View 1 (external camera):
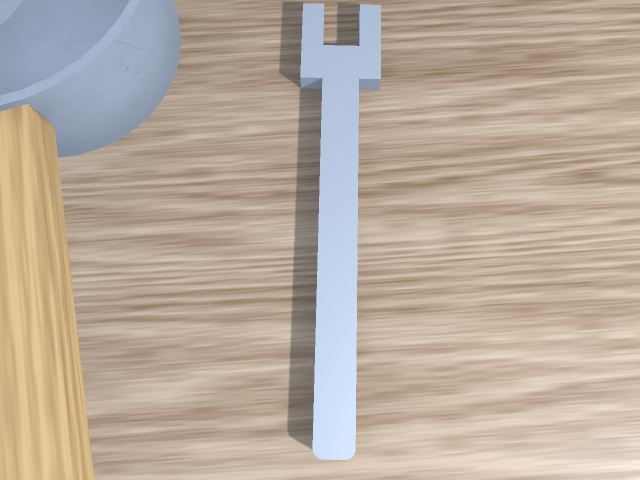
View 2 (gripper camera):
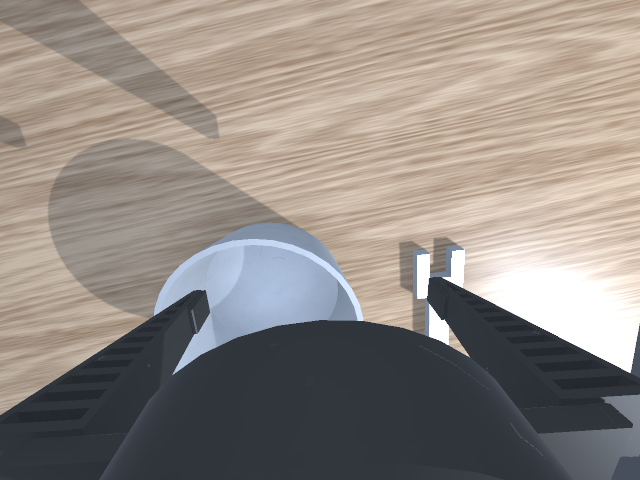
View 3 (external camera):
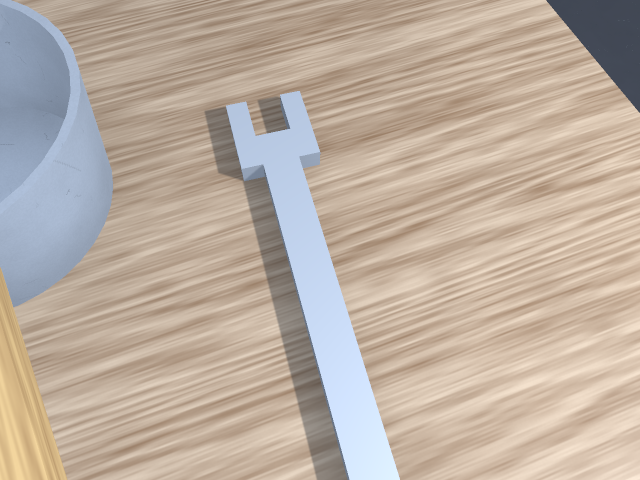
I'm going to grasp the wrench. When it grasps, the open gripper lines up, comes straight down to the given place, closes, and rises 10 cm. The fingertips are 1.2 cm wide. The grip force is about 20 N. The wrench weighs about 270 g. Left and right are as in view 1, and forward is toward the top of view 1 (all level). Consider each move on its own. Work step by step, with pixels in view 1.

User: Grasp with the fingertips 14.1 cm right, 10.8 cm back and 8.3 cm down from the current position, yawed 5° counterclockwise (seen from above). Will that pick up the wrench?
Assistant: Open fingertips: (339, 185) and (577, 186)
Their height above the table: 0.4 cm
Way in: a finger hits the wrench at (339, 169).
Answer: No

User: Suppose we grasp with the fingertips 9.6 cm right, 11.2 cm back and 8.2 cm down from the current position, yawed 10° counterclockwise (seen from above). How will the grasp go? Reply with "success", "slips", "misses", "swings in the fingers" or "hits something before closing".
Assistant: Open fingertips: (236, 203) and (474, 182)
Their height above the table: 0.5 cm
Way in: clear.
The fingers overlap it by 0.4 cm from their tips.
Width at the pads: 1.7 cm
Once gripped, the pads press on it about 5° from head-on.
Weight: about 270 g
Center of mass: (338, 192), 0.1 cm horizontally from the middle of where it's gripped
The pads can hold that.
Answer: success

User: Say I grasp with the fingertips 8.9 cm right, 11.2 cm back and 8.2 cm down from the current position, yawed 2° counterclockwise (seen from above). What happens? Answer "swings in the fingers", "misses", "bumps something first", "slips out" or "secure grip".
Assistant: Open fingertips: (219, 186) and (457, 198)
Their height above the table: 0.5 cm
Way in: clear.
The fingers overlap it by 0.5 cm from their tips.
Width at the pads: 1.6 cm
Once gripped, the pads press on it head-on.
Weight: about 270 g
Center of mass: (338, 192), 0.0 cm horizontally from the middle of where it's gripped
The pads can hold that.
Answer: secure grip

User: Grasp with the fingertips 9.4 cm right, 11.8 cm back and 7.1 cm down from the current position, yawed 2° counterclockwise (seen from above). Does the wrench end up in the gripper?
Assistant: Open fingertips: (225, 193) and (479, 205)
Their height above the table: 1.6 cm
Way in: clear.
Between the pads: nothing. They close 0.7 cm short of it.
Answer: No.
